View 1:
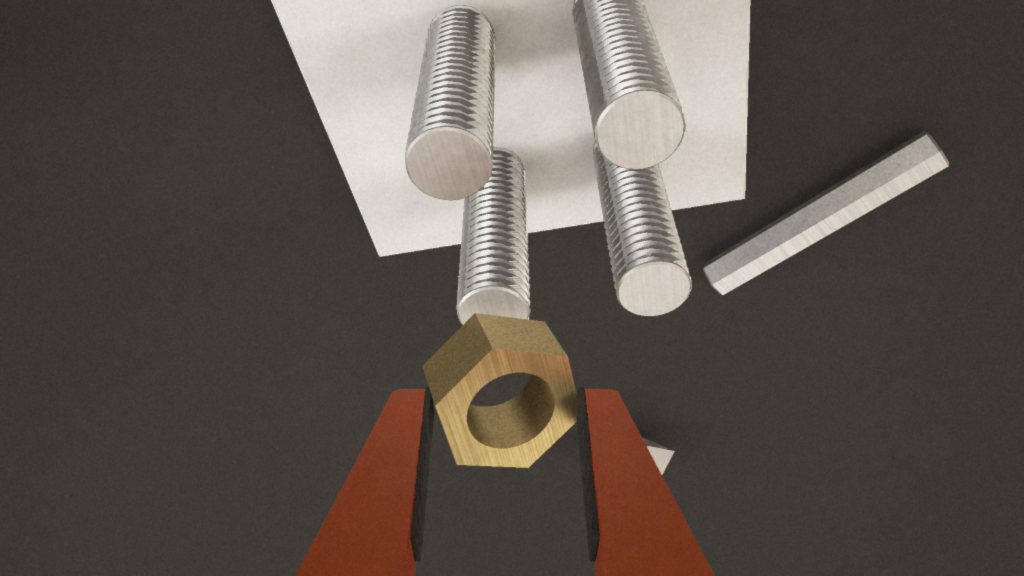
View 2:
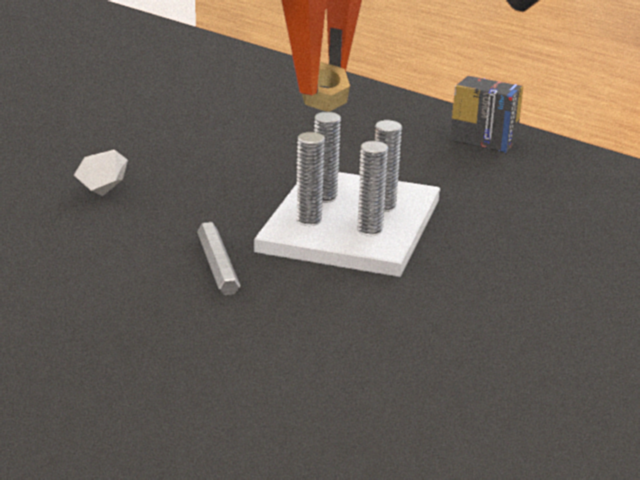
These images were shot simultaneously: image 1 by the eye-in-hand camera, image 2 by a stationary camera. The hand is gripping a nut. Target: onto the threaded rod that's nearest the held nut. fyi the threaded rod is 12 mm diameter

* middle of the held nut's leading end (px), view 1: [492, 371]
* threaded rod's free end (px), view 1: [493, 314]
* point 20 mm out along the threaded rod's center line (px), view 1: [491, 416]
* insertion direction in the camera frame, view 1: [0.00, -0.68, 0.74]
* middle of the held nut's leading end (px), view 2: [323, 95]
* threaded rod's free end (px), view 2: [327, 116]
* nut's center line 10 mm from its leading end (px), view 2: [326, 78]
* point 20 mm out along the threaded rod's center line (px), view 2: [329, 74]
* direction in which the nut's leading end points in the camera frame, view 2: [-0.12, 0.65, 0.75]
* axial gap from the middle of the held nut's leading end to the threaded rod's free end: 10 mm
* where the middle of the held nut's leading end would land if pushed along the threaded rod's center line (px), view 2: [322, 115]
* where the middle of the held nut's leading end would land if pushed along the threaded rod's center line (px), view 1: [493, 325]
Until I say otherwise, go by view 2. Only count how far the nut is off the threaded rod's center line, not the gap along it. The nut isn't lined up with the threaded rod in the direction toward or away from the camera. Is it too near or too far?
Too far
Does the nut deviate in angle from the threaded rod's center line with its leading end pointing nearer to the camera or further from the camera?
further
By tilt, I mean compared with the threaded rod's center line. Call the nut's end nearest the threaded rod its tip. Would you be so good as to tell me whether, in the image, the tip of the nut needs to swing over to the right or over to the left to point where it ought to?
It needs to swing 6° over to the right.
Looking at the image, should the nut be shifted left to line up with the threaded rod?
No
